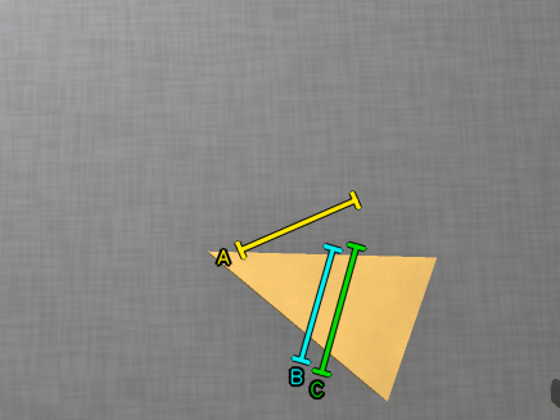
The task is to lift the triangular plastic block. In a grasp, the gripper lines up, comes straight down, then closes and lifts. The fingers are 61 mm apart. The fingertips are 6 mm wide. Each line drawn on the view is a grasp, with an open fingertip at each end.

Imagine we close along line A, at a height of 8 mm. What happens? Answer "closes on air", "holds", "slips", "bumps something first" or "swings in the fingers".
bumps something first
